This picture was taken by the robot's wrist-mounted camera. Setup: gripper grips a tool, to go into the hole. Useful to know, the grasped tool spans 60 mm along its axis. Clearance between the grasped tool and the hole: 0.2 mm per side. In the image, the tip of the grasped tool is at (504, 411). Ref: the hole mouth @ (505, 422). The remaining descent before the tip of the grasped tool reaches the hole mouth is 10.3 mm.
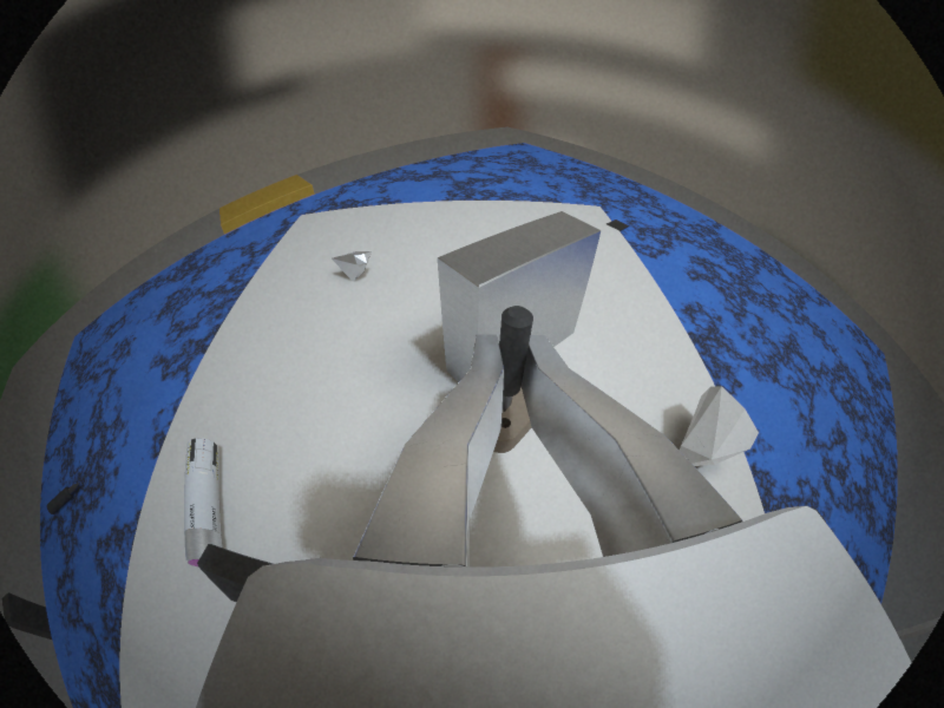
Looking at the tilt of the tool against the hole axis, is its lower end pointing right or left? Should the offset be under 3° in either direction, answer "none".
none
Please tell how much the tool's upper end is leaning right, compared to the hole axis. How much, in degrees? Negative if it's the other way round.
0
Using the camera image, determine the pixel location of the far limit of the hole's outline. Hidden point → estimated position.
(505, 417)
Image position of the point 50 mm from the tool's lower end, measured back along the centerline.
(515, 334)
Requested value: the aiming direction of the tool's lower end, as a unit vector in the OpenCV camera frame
[0.00, 0.66, 0.75]
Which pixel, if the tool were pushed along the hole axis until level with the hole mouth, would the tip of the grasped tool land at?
(502, 422)
